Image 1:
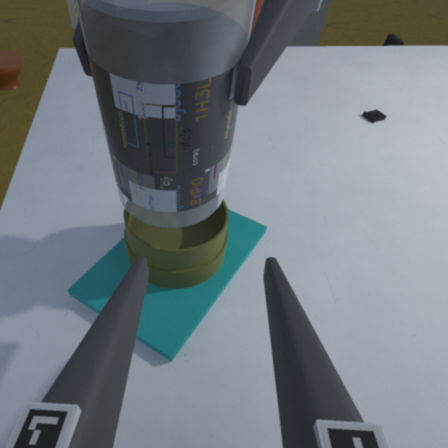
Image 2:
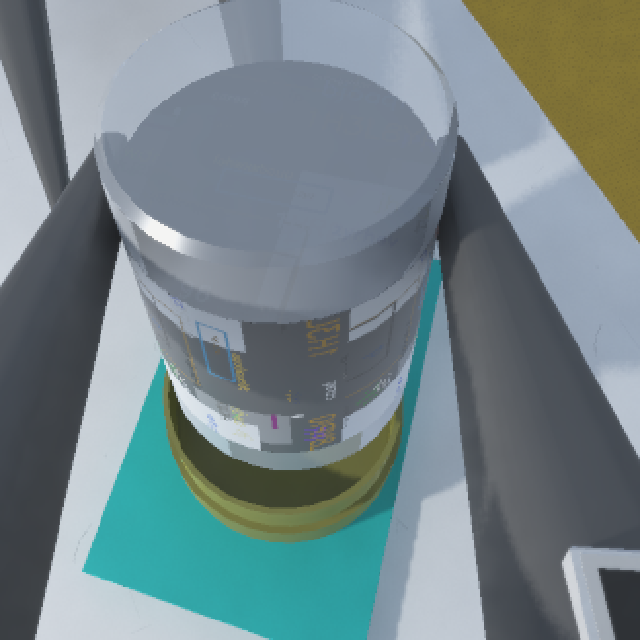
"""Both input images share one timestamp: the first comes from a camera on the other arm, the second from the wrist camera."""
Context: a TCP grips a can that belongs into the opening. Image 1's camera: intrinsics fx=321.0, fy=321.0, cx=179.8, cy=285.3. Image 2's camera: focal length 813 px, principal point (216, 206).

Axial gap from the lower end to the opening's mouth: 20 mm
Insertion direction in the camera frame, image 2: [0.09, 0.50, 0.86]
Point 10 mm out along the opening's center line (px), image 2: (280, 378)
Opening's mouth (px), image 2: (281, 388)
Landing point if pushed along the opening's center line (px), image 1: (171, 213)

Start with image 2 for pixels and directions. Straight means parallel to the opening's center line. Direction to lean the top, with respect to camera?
Toward the camera.

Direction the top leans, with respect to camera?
Away from the camera.

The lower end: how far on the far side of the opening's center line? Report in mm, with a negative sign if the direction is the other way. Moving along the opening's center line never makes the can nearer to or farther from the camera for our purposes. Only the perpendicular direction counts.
+3

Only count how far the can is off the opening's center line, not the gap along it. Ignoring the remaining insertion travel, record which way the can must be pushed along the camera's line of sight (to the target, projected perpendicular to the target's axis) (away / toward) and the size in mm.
Toward, 3 mm
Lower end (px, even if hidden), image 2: (287, 355)
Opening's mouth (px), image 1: (176, 211)

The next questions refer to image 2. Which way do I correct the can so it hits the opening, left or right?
left

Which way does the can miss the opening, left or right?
right
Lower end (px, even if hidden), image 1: (171, 188)

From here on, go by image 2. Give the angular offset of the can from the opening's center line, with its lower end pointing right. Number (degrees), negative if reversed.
+1

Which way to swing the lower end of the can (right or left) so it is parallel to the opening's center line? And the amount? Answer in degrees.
Left, 1 degree
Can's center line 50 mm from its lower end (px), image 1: (169, 111)
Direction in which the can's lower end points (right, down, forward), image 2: [0.10, 0.59, 0.80]
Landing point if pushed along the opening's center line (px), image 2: (288, 379)

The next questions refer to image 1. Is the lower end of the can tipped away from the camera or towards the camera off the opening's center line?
Away

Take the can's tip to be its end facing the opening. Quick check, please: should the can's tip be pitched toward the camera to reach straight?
Yes
